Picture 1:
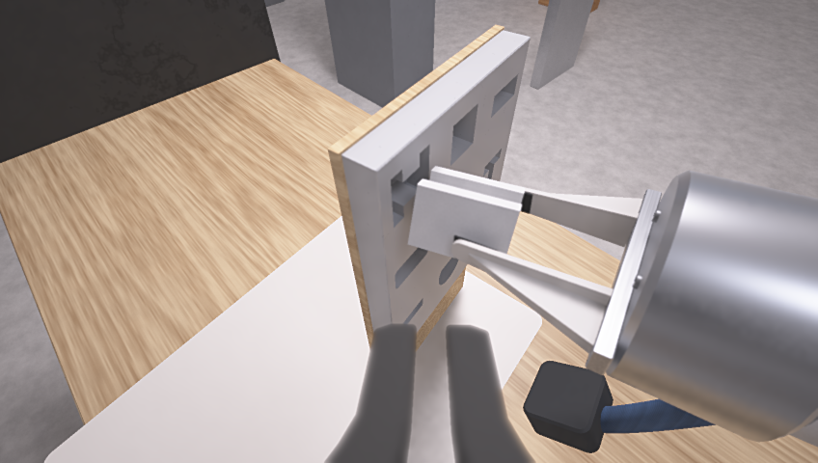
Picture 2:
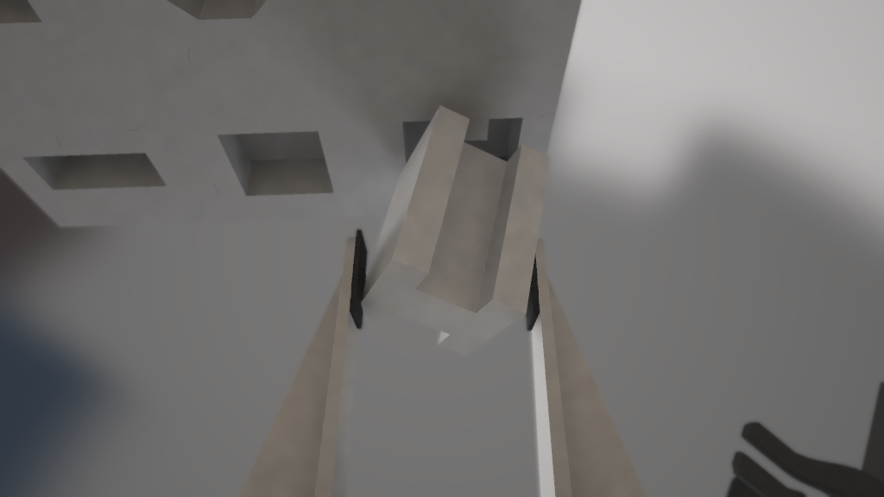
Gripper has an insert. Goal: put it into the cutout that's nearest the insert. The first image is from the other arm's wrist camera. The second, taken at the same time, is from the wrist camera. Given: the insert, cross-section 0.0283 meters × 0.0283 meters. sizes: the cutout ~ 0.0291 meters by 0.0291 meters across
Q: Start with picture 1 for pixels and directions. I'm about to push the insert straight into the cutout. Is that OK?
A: Not yet. Swing the insert's rear end 9.9° down in the image and 10.9° closer to the camera, pivoting on its leading end. Twist it 22.5° counterclockwise, as seen from its rear end. Shift the insert 5.0 mm up in the image and 3.1 mm closer to the camera. Then push it straight in.

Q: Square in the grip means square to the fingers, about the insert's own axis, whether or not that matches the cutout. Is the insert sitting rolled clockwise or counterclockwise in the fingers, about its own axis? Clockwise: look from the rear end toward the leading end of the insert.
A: Clockwise
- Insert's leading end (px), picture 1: (422, 203)
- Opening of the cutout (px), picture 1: (411, 186)
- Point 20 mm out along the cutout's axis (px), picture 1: (449, 204)
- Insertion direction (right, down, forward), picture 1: [-0.82, -0.42, 0.39]
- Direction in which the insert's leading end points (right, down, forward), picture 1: [-0.94, -0.27, 0.22]
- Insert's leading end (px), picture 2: (470, 166)
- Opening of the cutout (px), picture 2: (461, 159)
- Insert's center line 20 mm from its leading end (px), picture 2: (454, 230)
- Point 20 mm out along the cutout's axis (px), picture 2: (465, 222)
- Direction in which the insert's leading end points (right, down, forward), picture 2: [0.22, -0.81, 0.54]
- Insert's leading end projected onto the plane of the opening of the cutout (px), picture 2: (468, 144)
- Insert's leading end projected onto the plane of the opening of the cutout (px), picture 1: (409, 197)
